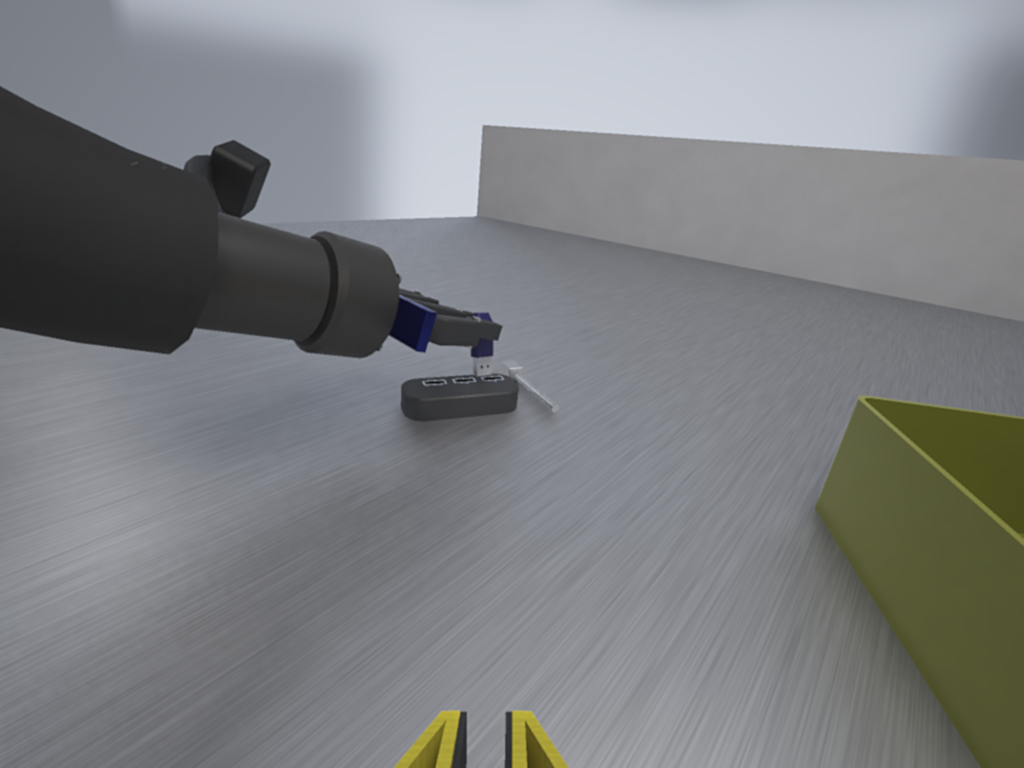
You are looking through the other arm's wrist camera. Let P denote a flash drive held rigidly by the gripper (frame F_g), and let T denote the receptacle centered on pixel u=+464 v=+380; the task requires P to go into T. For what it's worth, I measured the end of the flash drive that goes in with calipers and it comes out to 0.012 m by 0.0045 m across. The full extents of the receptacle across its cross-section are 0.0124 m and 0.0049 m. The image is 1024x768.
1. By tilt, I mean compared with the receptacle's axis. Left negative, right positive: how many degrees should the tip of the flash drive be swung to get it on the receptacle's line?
-5°
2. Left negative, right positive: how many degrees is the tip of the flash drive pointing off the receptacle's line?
5°
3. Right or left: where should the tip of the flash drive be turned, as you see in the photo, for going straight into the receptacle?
left
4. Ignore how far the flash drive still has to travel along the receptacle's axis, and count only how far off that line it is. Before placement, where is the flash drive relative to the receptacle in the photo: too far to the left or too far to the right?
It's too far to the right.
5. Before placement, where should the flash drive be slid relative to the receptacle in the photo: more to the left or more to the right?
It should be slid more to the left.
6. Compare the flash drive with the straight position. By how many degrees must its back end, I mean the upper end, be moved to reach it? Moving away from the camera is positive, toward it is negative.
-15°
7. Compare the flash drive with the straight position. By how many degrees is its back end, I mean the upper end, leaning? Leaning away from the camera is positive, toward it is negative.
+15°
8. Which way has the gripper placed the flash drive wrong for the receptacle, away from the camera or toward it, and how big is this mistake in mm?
Away from the camera, 3.9 mm.
